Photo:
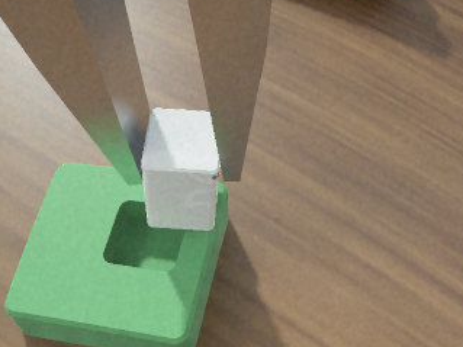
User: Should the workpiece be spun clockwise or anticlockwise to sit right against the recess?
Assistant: clockwise
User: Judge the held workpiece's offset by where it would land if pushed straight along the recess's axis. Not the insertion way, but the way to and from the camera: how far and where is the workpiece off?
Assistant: 5.4 mm too far from the camera
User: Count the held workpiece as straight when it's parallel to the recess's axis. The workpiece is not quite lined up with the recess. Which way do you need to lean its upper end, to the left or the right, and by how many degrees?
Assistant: To the left, 4°
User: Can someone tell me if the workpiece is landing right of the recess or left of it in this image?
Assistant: It's landing right of it.
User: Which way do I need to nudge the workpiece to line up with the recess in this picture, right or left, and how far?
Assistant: Left, 10.0 mm
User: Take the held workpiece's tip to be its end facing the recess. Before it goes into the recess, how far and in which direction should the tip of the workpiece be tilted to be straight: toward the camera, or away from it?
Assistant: 5° toward the camera
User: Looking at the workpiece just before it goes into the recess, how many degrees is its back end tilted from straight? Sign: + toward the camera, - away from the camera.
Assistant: +5°
